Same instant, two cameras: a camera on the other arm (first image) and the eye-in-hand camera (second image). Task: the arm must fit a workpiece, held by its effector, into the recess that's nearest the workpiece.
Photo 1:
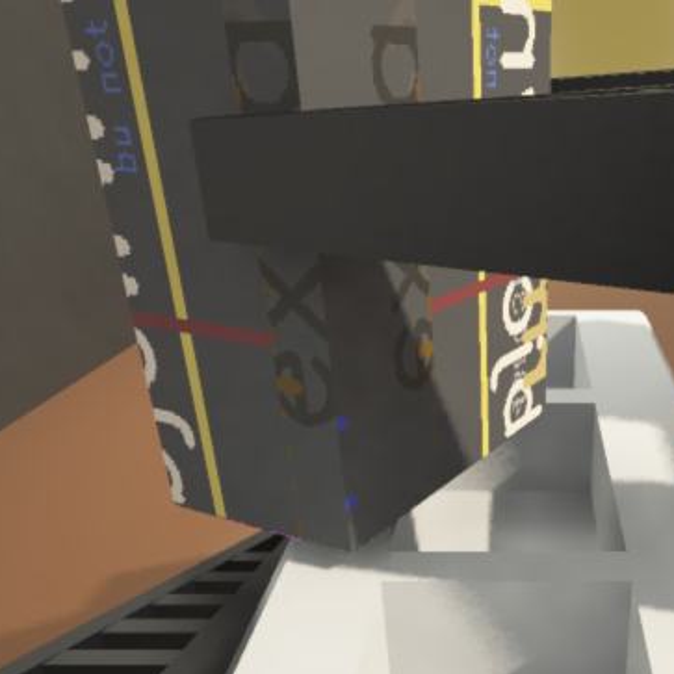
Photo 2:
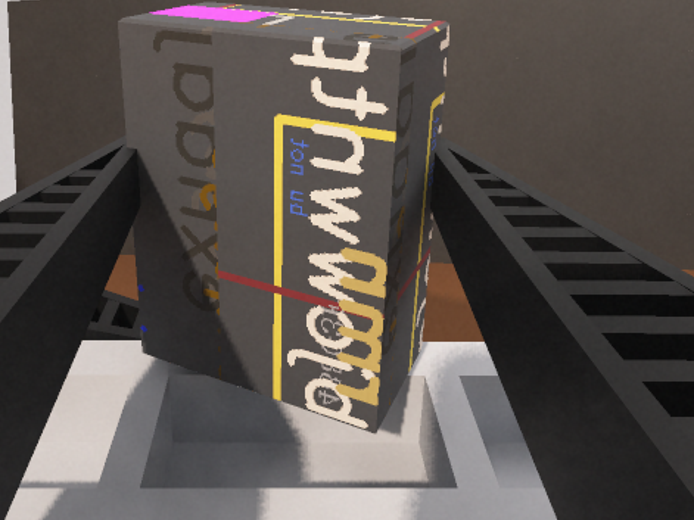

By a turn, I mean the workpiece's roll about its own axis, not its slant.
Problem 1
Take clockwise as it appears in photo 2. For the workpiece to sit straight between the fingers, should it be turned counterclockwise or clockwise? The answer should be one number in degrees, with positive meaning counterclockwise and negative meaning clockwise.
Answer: 27
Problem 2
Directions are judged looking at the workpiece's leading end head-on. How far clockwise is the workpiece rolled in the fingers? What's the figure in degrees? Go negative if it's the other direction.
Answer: -27
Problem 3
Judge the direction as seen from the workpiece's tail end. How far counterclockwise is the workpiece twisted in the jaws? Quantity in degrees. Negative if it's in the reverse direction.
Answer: -27
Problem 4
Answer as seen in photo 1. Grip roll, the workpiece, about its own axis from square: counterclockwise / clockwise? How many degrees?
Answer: clockwise, 27°
